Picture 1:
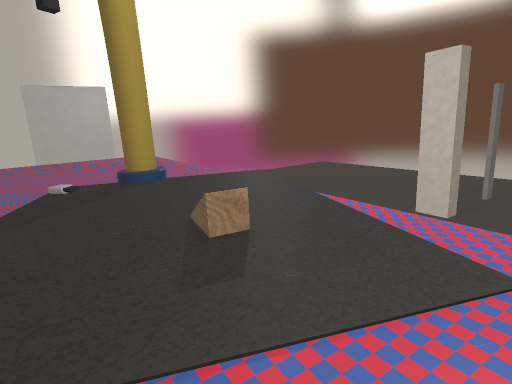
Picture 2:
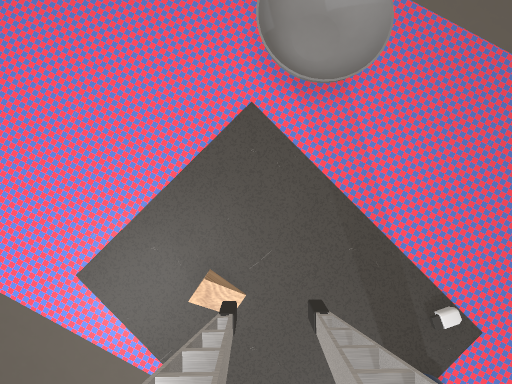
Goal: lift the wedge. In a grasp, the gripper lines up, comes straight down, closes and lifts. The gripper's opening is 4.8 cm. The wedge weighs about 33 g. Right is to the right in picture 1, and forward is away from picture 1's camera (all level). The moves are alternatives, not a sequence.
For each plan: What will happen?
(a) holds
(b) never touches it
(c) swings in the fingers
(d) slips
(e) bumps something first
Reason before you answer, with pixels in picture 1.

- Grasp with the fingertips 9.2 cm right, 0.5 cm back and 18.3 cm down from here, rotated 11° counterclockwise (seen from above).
Open fingertips: [188, 228] and [238, 231]
Their height above the table: 0.6 cm
Way in: clear.
The fingers overlap it by 3.3 cm from their tips.
They meet a corner or a slope.
That's too steep for friction to hold.
Answer: d

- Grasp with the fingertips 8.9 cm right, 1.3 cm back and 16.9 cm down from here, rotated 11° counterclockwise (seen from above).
Open fingertips: [180, 216] and [233, 218]
Their height above the table: 1.9 cm
Way in: clear.
The fingers overlap it by 1.9 cm from their tips.
They meet a corner or a slope.
That's too steep for friction to hold.
Answer: d
